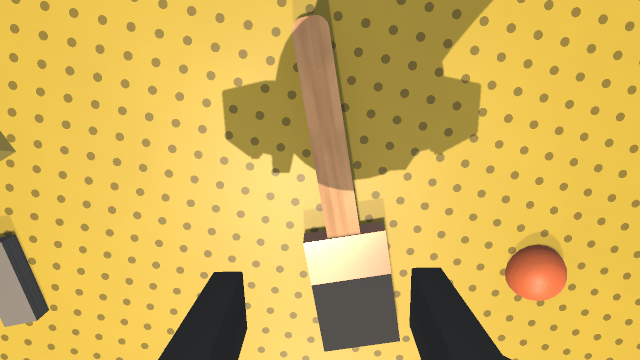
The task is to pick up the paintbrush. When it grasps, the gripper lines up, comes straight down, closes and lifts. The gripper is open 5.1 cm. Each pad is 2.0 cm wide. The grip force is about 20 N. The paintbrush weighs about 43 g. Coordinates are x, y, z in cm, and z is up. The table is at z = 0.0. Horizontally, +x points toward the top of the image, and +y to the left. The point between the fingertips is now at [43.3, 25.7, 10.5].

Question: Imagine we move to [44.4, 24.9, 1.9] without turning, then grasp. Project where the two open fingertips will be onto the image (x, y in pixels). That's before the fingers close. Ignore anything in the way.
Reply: [291, 187] and [391, 184]

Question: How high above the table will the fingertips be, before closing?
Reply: 1.9 cm

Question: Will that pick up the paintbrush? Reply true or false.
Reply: false

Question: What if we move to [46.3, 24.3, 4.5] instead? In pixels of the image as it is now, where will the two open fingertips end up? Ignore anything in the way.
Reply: [298, 163] and [416, 161]

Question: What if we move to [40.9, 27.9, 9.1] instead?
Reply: [192, 340] and [335, 337]

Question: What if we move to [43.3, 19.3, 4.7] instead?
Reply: [411, 229] and [526, 227]

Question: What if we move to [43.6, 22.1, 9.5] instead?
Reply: [357, 276] and [512, 273]

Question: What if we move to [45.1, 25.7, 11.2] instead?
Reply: [236, 258] and [420, 254]

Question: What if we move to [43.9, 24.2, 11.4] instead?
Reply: [289, 299] and [470, 295]

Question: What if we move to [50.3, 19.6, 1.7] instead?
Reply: [400, 67] and [508, 65]
